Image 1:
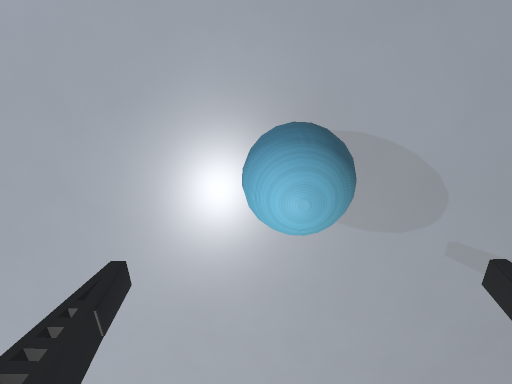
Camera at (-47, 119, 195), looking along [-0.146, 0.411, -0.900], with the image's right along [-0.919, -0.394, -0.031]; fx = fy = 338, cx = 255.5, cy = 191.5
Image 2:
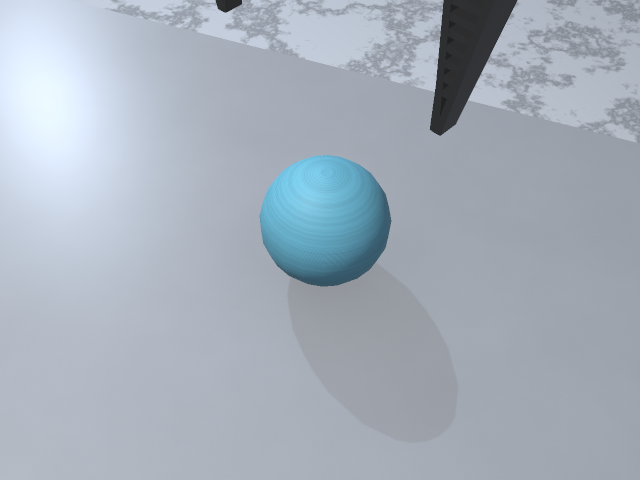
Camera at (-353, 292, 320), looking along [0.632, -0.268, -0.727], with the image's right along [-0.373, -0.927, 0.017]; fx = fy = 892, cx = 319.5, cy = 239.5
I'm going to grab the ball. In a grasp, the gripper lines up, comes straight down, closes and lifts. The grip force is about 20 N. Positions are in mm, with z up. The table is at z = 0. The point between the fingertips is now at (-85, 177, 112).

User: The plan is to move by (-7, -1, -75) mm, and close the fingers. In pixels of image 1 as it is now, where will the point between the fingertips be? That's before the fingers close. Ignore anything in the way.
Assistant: (301, 180)

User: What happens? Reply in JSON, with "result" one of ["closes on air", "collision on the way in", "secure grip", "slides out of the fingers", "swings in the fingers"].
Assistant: {"result": "secure grip"}
